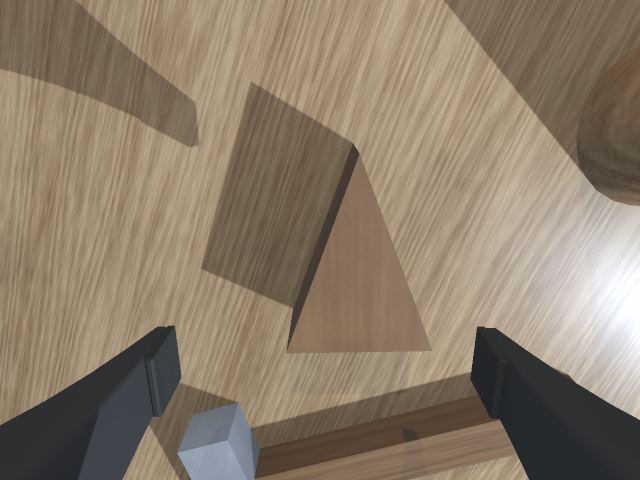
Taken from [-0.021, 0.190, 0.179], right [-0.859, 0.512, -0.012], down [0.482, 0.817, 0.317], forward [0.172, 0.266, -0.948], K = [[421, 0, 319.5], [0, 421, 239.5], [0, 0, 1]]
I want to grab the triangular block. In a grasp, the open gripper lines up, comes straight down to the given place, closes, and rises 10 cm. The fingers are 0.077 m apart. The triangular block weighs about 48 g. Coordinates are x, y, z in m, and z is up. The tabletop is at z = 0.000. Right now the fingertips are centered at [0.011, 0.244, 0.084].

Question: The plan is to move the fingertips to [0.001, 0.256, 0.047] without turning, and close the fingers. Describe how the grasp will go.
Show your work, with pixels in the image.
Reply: Open fingertips: [258, 304] and [479, 304]
Their height above the table: 0.047 m
Way in: clear.
Between the pads: nothing. They close 0.010 m short of it.
Answer: The fingers miss it, and close on air.
